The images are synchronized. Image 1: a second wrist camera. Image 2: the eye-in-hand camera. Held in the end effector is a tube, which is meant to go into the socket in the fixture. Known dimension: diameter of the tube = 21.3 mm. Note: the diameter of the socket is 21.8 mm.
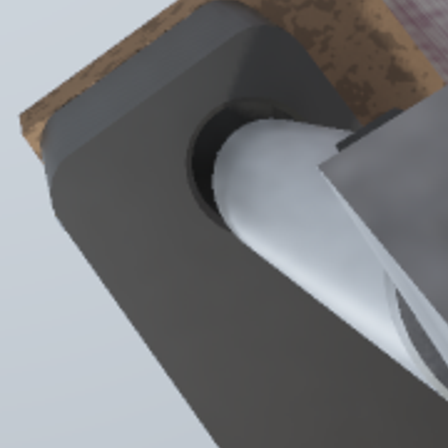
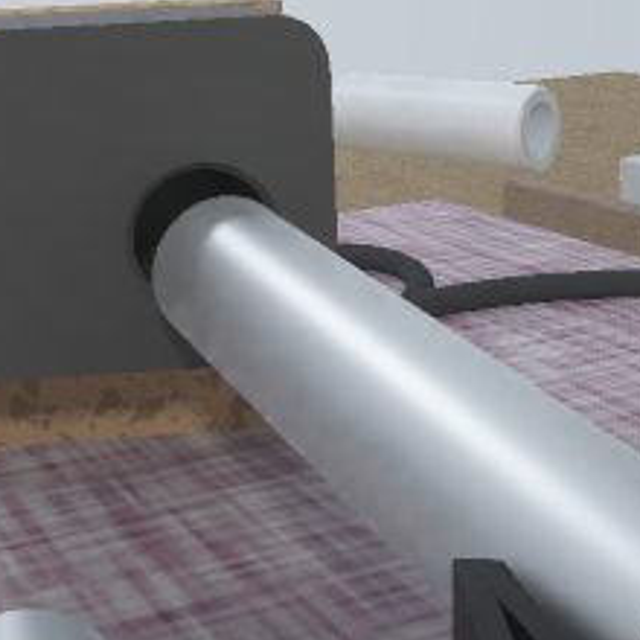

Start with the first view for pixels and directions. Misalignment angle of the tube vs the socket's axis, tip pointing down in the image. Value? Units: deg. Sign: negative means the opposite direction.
13
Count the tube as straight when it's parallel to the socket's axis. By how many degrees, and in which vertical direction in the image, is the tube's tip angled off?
13° down
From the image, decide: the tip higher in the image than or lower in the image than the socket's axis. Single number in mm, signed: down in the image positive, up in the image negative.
-1
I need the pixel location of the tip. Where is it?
[279, 187]
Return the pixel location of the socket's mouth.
[255, 167]
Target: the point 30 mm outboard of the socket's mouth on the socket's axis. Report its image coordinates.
[308, 232]
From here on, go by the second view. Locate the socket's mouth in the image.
[205, 241]
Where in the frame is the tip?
[222, 268]
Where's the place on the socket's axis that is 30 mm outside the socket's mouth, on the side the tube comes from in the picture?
[251, 299]
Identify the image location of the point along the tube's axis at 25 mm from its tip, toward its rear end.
[306, 338]
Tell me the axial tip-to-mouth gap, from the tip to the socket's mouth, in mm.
12
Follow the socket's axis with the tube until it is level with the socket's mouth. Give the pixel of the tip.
[206, 247]
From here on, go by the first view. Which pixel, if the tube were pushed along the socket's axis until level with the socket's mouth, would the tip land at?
[259, 163]
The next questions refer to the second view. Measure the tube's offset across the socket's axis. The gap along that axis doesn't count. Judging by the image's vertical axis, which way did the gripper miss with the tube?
Down
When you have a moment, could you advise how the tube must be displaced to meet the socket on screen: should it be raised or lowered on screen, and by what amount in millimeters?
Raised, 1 mm
